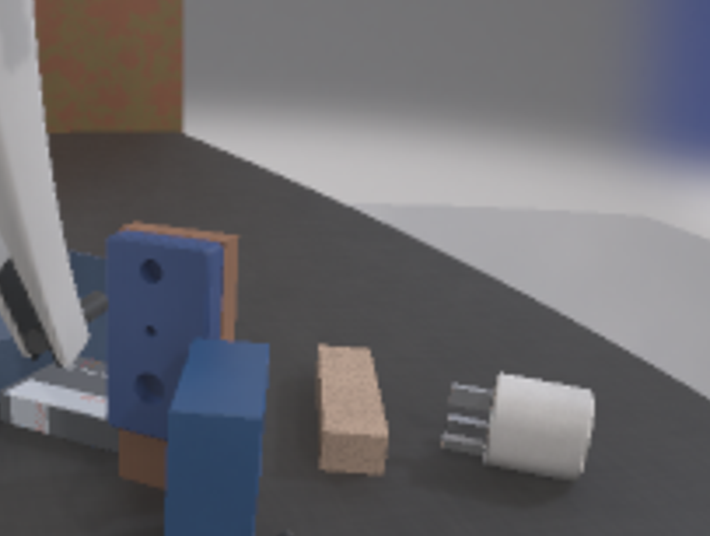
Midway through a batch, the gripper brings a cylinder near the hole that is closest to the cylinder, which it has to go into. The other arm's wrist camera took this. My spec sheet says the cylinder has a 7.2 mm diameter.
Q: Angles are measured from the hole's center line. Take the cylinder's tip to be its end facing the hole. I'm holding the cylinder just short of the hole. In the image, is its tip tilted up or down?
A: Up

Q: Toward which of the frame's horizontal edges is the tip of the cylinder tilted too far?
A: Toward the top edge

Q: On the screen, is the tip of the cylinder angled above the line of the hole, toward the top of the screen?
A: Yes

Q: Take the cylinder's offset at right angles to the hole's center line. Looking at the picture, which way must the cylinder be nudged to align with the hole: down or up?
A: Up

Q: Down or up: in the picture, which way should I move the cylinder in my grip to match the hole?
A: up

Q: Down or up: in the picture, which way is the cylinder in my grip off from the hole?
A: down

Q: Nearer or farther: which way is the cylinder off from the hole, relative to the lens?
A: Farther

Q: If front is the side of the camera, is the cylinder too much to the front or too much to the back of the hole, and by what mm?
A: Too much to the back, 3.3 mm.

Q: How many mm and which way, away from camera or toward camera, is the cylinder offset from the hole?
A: 3.3 mm away from the camera.
